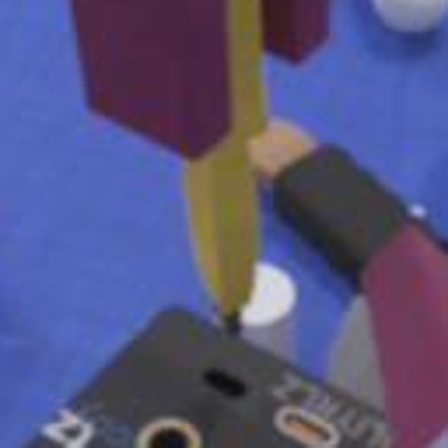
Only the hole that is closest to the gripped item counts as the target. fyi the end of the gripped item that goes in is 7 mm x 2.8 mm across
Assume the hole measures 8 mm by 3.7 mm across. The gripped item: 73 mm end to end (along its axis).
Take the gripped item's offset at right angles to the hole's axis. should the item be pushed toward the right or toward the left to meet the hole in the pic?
toward the left
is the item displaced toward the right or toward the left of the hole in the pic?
toward the right
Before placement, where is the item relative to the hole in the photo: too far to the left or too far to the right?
It's too far to the right.
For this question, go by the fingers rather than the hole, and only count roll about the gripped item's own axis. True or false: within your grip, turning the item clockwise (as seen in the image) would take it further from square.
True
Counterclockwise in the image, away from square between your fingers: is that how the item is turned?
No
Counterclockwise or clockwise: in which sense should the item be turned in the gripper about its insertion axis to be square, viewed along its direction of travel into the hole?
Counterclockwise
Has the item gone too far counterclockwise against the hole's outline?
No
